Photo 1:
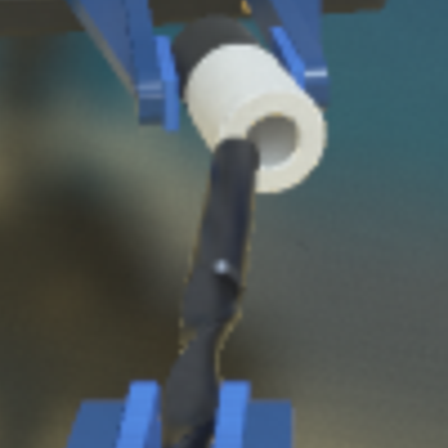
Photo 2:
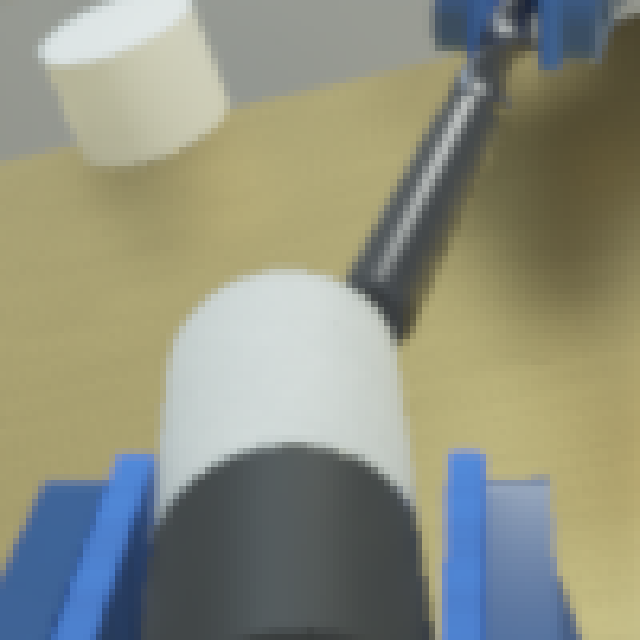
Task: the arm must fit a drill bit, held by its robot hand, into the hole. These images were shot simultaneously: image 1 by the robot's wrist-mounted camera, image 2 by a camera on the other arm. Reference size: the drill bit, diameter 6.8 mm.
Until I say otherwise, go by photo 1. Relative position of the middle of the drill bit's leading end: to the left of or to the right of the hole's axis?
Left
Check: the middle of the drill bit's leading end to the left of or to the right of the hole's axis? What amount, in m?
Left, 0.0069 m
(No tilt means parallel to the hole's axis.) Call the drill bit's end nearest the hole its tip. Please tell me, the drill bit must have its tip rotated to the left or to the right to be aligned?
To the left.
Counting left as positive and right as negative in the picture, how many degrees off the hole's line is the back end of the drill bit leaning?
18.3°
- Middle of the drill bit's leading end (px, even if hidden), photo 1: (236, 155)
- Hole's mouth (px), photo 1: (272, 142)
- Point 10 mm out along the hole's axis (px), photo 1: (292, 169)
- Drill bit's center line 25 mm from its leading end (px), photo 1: (223, 237)
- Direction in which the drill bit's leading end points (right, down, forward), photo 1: [0.02, -0.30, 0.95]
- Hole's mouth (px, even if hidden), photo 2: (283, 370)
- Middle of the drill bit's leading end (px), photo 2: (371, 319)
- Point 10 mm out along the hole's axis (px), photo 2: (282, 304)
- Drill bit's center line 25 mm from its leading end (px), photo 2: (440, 180)
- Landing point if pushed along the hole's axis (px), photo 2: (375, 353)
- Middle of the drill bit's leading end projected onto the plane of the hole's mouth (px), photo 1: (228, 142)
